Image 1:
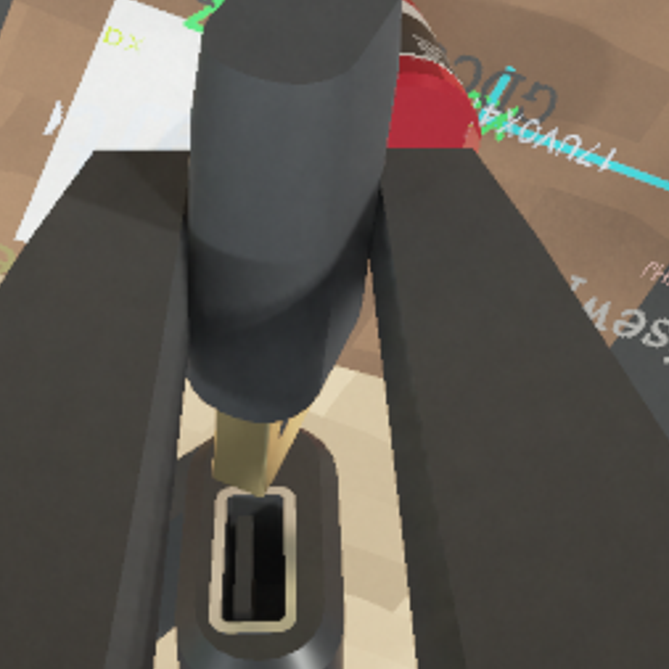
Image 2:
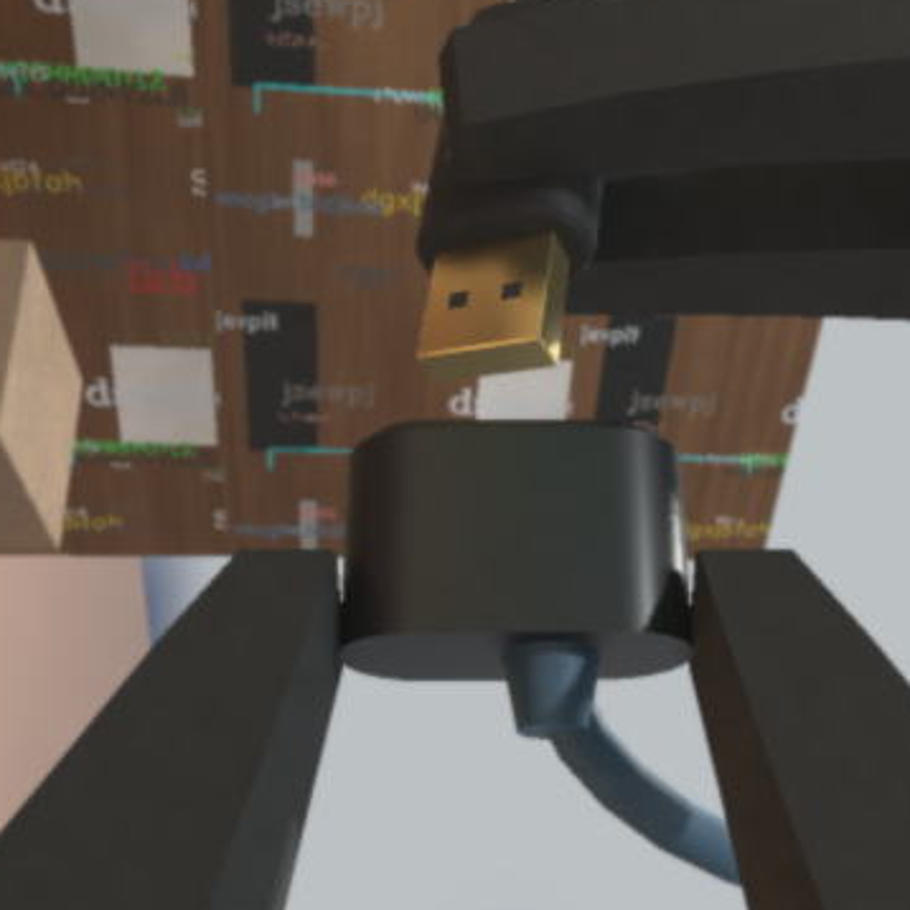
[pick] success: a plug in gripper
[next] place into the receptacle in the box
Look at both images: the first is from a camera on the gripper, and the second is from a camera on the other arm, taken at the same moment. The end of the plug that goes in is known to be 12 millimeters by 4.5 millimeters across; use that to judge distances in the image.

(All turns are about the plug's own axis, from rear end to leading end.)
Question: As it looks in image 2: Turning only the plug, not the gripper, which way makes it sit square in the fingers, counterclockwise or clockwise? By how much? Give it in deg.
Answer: clockwise, 23.6 degrees

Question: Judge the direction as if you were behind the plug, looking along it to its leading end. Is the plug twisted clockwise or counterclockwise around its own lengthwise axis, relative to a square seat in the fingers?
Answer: clockwise

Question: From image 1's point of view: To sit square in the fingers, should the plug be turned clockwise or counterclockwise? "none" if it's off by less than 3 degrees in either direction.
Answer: counterclockwise

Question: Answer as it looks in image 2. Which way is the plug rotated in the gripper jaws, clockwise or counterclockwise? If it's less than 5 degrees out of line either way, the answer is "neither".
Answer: counterclockwise
